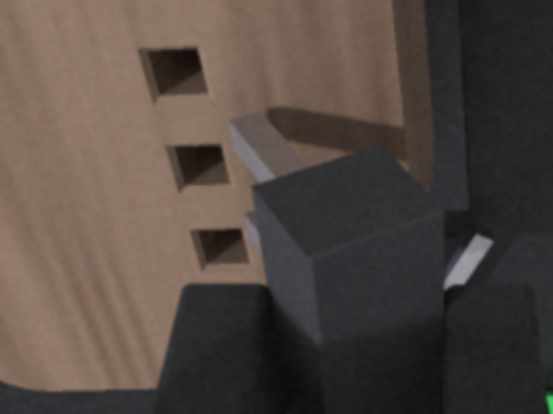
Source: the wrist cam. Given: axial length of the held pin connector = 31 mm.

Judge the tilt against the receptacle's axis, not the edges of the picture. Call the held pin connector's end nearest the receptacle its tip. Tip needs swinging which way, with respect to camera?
Toward the camera.

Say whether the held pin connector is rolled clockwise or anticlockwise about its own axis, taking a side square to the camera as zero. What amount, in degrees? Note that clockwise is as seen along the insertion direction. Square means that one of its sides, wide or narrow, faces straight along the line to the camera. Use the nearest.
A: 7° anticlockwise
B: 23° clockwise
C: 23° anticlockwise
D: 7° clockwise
B

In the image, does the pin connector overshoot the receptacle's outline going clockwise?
Yes.

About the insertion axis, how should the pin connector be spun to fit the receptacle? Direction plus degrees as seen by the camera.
CCW 3°

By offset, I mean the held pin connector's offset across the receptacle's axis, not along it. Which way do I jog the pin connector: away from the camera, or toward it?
toward

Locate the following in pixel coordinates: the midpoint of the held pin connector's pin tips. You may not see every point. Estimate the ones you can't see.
[261, 220]

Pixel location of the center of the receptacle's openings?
[201, 169]

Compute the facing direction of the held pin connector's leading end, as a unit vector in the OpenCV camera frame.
[-0.49, -0.58, 0.65]

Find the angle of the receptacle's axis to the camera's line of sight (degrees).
37°

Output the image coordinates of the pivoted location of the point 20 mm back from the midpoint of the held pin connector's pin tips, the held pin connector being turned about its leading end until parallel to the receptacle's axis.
[231, 342]

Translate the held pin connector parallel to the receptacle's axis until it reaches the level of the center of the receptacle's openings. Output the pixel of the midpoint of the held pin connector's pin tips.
[265, 202]
